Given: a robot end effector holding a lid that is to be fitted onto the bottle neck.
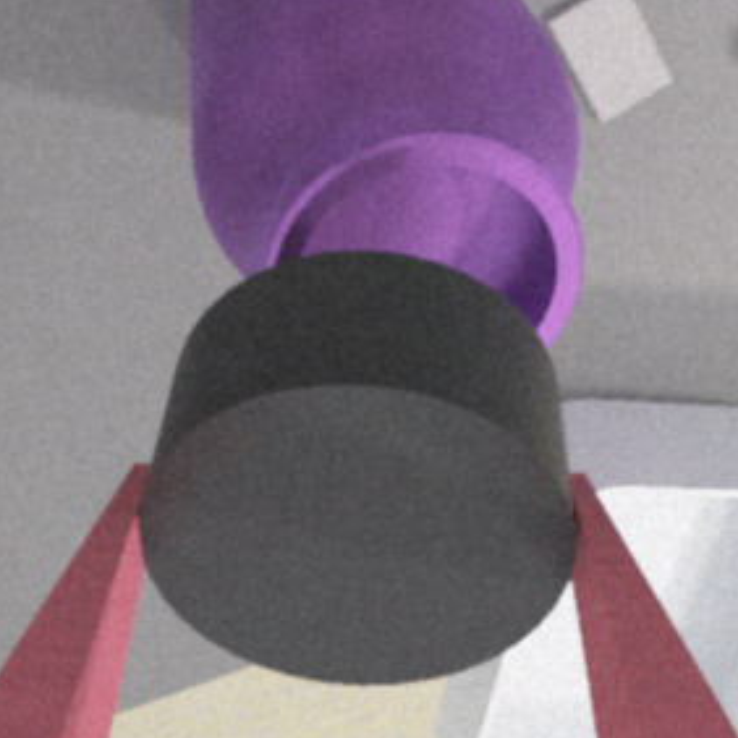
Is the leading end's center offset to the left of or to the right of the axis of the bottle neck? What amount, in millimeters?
left, 14 mm
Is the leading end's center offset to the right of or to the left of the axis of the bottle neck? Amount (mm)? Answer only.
left, 14 mm
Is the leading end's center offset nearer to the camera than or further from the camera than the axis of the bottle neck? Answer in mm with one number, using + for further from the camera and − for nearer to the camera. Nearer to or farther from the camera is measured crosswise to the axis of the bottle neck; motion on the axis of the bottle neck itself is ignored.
5
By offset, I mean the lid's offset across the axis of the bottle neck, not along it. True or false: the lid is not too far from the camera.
False
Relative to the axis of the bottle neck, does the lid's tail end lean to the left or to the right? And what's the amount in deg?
left, 10.4°
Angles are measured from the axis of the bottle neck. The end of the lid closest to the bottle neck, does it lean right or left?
It leans right.
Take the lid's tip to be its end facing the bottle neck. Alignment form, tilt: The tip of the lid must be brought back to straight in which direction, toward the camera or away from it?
The tip must be brought back 2.1° away from the camera.
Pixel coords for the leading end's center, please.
(366, 408)
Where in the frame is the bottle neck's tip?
(427, 285)
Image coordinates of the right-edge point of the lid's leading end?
(558, 382)
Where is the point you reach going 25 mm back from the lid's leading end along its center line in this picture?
(357, 533)
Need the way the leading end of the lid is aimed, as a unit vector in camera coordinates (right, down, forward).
[0.05, -0.62, 0.78]
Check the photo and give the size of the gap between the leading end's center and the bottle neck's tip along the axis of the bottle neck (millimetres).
20 mm
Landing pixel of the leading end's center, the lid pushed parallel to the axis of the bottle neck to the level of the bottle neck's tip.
(350, 333)
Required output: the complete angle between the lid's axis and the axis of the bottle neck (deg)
10.6°
